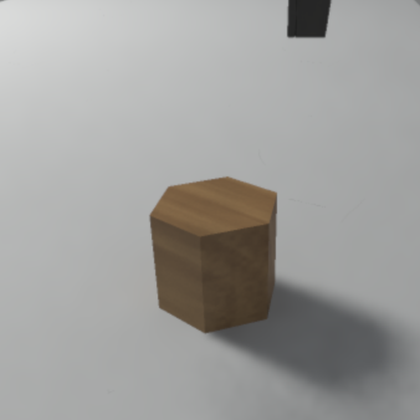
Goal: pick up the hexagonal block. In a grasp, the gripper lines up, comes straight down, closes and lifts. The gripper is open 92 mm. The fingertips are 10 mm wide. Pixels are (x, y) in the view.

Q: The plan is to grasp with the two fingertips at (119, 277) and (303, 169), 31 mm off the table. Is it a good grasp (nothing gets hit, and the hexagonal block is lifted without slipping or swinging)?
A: Yes.
